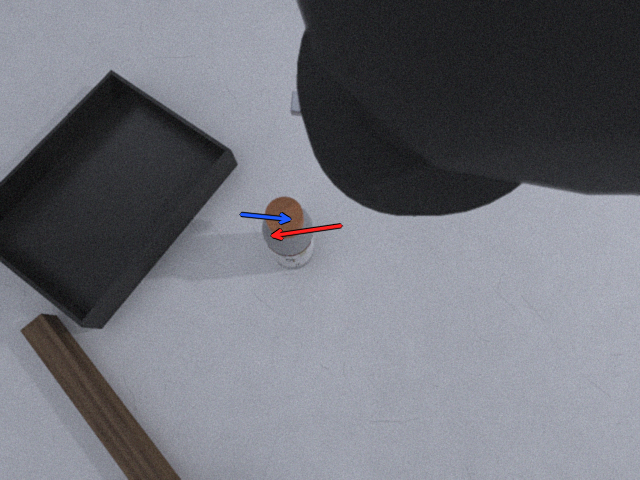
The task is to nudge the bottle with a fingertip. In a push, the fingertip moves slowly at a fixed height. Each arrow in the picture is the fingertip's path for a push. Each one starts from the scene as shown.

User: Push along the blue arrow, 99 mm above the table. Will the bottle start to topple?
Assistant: Yes.

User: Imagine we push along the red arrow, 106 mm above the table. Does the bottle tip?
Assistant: Yes.
